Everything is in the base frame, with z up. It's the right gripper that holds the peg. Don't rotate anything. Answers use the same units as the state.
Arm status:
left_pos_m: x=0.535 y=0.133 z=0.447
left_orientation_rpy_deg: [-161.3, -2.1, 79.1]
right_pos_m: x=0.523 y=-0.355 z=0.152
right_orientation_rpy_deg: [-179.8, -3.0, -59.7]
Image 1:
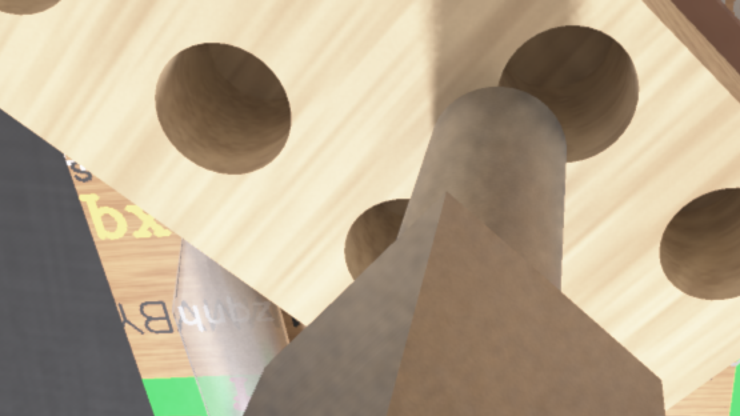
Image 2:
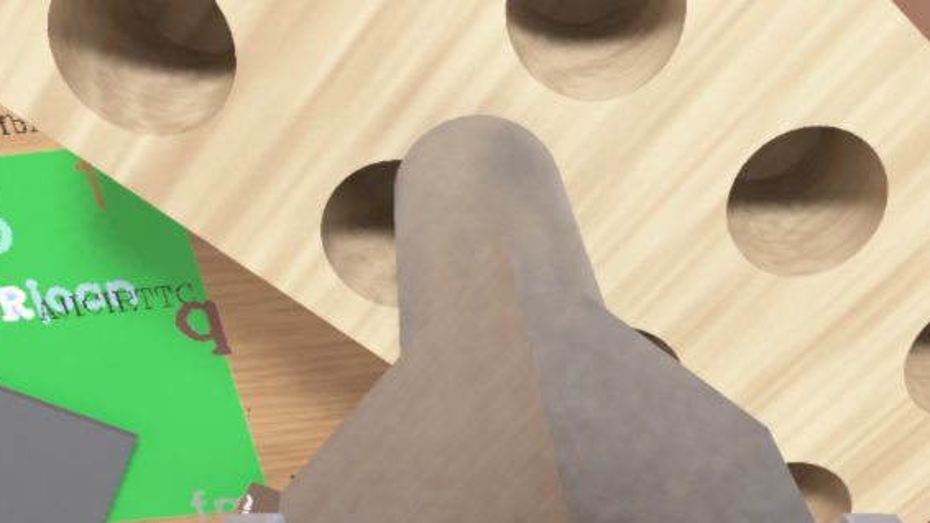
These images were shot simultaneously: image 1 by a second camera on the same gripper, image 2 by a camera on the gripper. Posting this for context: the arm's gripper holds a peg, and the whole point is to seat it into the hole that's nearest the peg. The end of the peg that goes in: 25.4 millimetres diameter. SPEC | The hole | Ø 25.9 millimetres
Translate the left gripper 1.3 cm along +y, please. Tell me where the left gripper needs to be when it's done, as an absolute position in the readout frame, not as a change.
x=0.535 y=0.146 z=0.447
